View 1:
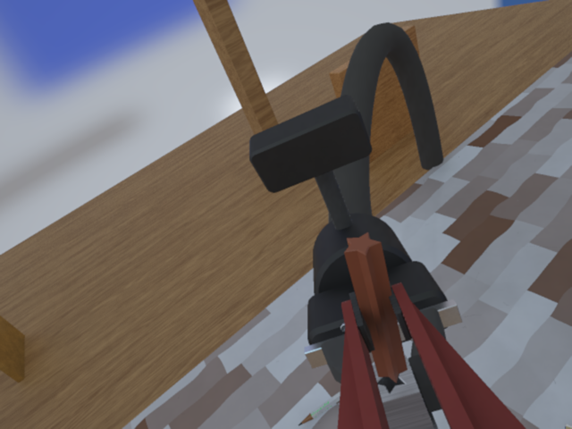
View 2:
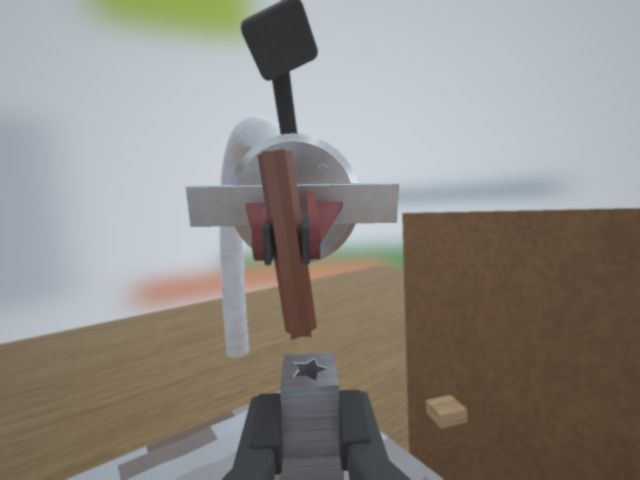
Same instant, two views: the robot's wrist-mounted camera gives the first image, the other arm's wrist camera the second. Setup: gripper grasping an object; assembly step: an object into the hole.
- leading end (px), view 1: (391, 370)
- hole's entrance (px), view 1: (390, 379)
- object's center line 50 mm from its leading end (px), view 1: (368, 274)
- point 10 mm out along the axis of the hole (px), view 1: (383, 363)
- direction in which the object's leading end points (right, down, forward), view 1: [0.29, 0.82, 0.49]
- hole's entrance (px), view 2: (309, 368)
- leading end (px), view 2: (301, 333)
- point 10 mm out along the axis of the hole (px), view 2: (308, 342)
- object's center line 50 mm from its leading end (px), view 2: (280, 192)
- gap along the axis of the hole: 11.0 mm
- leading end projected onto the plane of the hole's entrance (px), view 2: (302, 360)
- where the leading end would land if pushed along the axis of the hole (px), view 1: (399, 387)
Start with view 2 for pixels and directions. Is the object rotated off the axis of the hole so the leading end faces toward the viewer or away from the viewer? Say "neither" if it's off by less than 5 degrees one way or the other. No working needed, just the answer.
neither
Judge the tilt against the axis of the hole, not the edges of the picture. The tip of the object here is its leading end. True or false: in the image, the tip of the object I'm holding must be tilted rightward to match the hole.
False
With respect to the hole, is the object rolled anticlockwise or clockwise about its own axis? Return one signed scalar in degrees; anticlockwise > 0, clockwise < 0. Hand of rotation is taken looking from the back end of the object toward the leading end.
20
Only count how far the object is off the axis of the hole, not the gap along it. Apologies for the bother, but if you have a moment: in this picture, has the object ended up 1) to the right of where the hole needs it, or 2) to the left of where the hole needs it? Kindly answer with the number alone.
2
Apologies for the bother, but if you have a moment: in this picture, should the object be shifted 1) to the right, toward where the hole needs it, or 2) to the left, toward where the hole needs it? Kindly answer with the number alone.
1
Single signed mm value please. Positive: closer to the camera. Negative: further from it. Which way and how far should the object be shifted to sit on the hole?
4.9
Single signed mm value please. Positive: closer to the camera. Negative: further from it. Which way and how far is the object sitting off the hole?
-4.9
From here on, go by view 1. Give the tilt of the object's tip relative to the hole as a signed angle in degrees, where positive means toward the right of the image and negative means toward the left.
-6°
